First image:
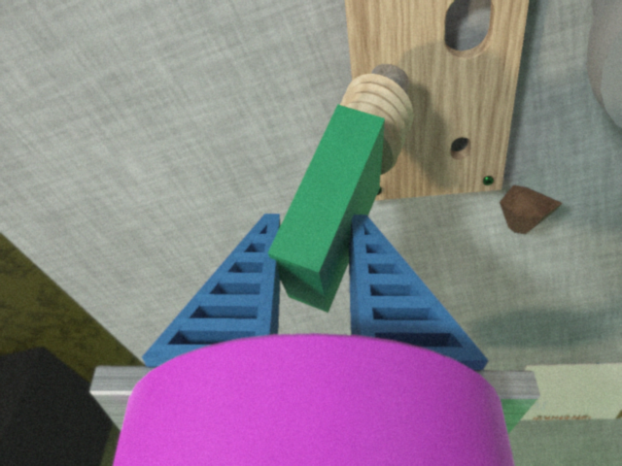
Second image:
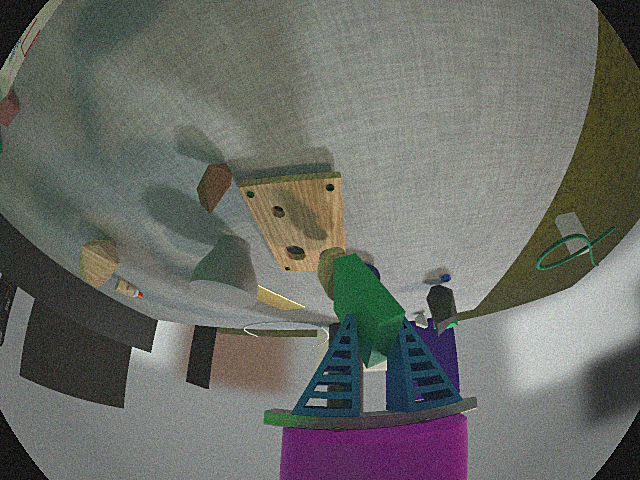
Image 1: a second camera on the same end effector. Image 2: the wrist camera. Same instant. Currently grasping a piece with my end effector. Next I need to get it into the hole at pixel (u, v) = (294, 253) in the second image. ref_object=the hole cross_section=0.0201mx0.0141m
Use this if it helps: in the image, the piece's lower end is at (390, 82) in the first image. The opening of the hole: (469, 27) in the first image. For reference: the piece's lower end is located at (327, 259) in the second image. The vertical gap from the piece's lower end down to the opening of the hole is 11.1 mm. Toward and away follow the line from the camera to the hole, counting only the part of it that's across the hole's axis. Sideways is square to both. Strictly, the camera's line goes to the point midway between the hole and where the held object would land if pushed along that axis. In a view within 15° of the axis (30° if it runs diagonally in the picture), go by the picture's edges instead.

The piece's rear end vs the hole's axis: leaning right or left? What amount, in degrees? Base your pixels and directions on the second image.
right, 20°

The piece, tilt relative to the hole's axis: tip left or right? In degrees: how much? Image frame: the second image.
left, 20°

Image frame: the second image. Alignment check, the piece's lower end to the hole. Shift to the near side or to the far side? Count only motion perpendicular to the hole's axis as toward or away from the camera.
far side

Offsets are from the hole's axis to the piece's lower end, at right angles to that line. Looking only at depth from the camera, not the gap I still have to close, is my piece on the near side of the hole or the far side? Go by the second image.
It's on the near side.

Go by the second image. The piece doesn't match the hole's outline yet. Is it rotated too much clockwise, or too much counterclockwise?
It's rotated too much clockwise.

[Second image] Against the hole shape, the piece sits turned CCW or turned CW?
CW

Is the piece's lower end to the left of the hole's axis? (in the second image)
no

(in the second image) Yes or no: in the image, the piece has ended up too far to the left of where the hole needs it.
No

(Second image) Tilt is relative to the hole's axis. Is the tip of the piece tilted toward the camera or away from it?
away

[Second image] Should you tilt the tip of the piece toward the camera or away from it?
toward

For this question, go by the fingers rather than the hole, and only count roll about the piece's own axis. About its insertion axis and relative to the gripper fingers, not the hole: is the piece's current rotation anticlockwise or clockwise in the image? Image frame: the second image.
anticlockwise

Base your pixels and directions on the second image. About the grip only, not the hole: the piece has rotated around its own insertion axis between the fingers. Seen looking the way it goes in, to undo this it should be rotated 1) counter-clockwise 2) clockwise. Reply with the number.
2
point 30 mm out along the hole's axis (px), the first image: (490, 77)
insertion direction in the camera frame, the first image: [0.02, -0.71, 0.71]
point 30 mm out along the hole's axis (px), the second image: (290, 292)
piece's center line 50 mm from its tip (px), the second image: (364, 315)
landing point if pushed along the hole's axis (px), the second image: (327, 245)
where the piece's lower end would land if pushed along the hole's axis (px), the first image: (387, 64)
